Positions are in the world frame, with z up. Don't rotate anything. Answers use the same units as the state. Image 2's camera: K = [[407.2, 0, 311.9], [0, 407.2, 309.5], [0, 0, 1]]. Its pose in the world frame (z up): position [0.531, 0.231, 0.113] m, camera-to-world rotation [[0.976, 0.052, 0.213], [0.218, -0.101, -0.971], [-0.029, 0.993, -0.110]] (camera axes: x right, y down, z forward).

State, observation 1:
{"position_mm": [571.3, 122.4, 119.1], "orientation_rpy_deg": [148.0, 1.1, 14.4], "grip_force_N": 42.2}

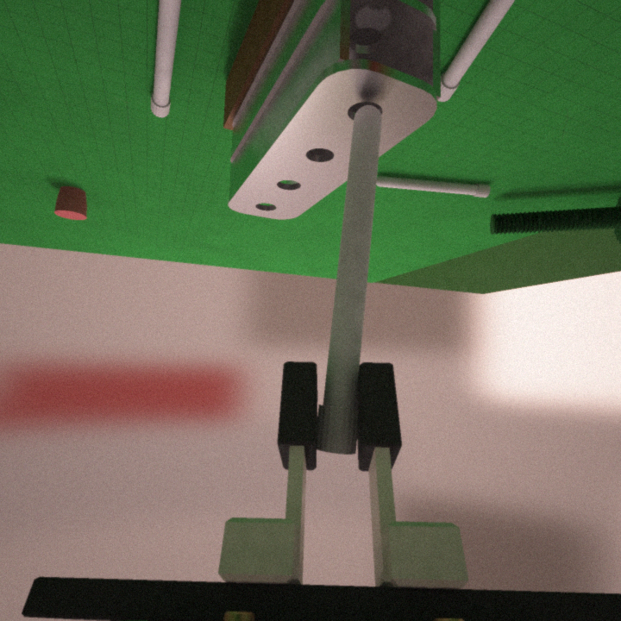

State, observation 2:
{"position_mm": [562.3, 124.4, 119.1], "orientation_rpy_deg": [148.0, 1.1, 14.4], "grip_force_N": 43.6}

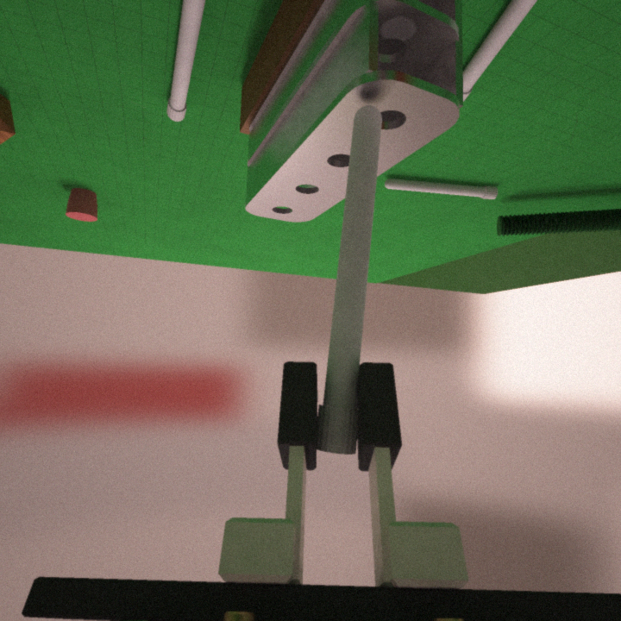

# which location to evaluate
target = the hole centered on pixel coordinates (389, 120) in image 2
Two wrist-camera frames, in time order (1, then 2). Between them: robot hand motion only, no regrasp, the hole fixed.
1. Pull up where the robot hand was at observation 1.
[571.3, 122.4, 119.1]

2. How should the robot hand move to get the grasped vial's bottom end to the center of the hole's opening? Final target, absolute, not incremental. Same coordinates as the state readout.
[571.6, 117.9, 117.5]
